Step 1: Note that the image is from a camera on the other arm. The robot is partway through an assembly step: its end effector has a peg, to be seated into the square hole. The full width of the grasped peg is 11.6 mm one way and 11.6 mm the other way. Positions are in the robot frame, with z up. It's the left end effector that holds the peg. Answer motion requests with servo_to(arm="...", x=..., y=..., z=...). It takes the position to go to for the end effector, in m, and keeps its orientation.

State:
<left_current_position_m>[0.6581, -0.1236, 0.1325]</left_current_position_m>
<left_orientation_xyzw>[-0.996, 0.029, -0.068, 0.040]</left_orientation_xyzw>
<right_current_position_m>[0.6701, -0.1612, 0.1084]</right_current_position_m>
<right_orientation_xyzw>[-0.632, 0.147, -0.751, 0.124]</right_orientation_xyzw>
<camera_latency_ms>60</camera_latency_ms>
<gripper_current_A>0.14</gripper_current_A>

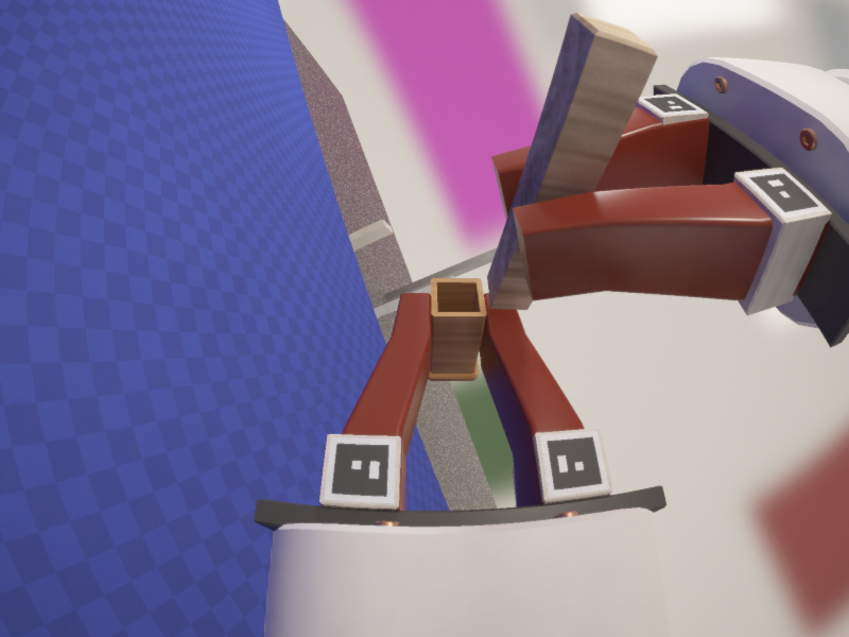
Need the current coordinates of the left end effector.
[0.6581, -0.1236, 0.1325]
